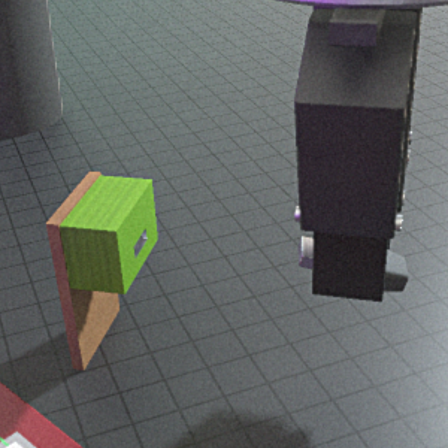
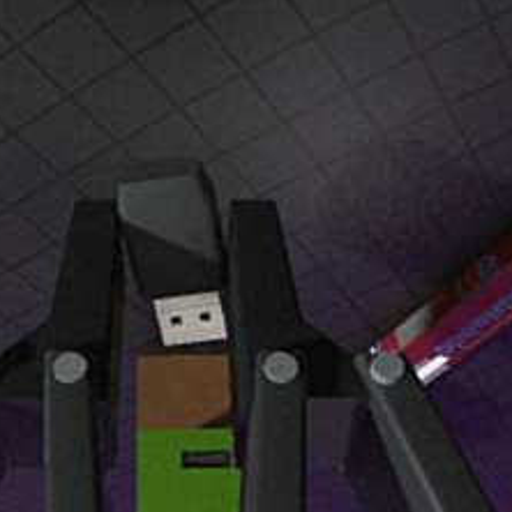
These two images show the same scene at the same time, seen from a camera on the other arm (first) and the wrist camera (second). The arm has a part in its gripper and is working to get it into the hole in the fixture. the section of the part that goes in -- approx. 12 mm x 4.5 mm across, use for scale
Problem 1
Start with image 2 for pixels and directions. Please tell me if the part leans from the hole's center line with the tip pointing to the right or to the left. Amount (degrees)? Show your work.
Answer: Tip at [195, 334]
30 mm back along its center line: [165, 196]
If it were straight, that would be at [200, 224]
The difference has a component of 38.0 px to the left
At about 6.18 px/mm, that's 38.0 / 6.18 = 6.1 mm
Its tail end leans asin(6.1 / 30) = 12° that way, so its tip points to the right
Final answer: Right, 12 deg
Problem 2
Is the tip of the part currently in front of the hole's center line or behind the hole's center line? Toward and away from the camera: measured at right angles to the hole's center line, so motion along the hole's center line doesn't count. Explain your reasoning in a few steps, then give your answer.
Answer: Image 2: tip at [195, 334], hole at [206, 459]
Image 1: tip at [300, 251], hole at [140, 243]
Let g be the gap along the axis, d the offset away from image 2's camera, and s the offset to the right in image 2
s ≈ -3.8 mm
In image 2 it looks 23.0 mm out along the axis: 0.44 g + 0.9 d + 0.02 s = 23.0
In image 1 it looks 52.0 mm out along the axis: 0.95 g + 0.15 d - 0.29 s = 52.0
Solving: g = 53.7 mm, d = -0.6 mm
Final answer: In front
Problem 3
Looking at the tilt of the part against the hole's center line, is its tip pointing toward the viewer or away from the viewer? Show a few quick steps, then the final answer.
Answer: Tip at [195, 334]
30 mm back along its center line: [165, 196]
If it were straight, that would be at [200, 224]
The difference has a component of 32.7 px away from the viewer
At about 4.42 px/mm, that's 32.7 / 4.42 = 7.4 mm
Its tail end leans asin(7.4 / 30) = 14° that way, so its tip points toward the viewer
Final answer: Toward
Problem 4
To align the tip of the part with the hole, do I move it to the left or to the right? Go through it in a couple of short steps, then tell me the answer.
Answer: Tip at [195, 334], hole at [206, 459]
Gap along the axis ≈ 54.0 mm
Pushed straight in, it lands at [190, 461]
Its miss has a component of 15.7 px to the left
Scale that way ≈ 4.08 px/mm
Offset = 15.7 / 4.08 = 3.8 mm
Final answer: Right
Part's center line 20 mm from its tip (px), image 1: [358, 264]
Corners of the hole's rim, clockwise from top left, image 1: [145, 227], [147, 240], [135, 259], [133, 246]
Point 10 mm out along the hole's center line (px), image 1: [168, 246]
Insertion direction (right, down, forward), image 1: [-0.97, -0.10, 0.24]
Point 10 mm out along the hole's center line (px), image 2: [207, 440]
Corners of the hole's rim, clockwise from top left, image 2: [180, 450], [231, 449], [232, 467], [181, 468]
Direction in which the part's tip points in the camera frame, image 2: [0.19, 0.80, 0.57]
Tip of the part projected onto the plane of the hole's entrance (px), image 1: [144, 235]
